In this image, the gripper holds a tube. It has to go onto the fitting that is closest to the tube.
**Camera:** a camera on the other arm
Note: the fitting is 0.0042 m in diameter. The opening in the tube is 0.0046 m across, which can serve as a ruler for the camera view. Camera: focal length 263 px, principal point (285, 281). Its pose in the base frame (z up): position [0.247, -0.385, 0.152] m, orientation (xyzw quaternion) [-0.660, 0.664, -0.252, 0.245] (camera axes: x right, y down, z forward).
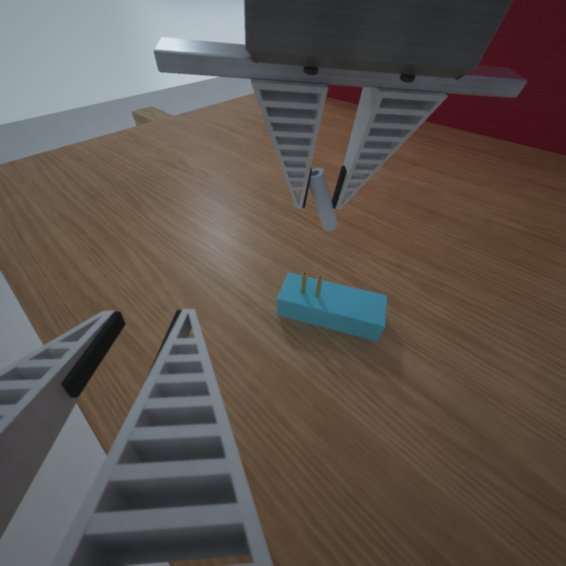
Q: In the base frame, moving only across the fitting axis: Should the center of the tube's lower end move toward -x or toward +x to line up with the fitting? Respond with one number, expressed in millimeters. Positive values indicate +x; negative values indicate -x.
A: -1.1
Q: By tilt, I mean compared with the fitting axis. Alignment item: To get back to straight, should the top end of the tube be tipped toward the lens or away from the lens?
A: The top end should be tipped 7° away from the lens.
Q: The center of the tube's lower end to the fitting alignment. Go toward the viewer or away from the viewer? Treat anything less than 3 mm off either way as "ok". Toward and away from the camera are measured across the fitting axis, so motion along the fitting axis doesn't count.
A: ok
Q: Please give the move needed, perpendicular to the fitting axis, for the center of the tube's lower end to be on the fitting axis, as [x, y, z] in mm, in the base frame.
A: [-1.1, 1.3, 0.0]
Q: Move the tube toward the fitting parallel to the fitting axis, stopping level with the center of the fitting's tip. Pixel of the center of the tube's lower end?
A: (321, 276)
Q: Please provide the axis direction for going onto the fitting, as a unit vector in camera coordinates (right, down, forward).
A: [-0.01, 0.66, 0.75]
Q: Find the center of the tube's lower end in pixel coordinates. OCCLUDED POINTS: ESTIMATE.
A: (330, 226)
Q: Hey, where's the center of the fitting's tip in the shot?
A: (320, 277)
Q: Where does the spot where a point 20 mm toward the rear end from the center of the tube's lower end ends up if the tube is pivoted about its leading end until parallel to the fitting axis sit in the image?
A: (335, 196)
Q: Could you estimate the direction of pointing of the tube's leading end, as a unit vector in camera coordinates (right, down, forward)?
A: [0.34, 0.59, 0.73]
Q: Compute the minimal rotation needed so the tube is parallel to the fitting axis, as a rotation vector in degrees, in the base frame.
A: [21, 2, 0]
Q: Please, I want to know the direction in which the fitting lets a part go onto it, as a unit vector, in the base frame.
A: [0.00, 0.00, -1.00]
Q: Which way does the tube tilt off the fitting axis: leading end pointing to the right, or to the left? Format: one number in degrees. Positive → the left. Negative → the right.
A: -20
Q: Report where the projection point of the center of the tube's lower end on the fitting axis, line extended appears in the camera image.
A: (328, 227)
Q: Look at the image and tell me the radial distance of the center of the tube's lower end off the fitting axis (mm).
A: 1.7
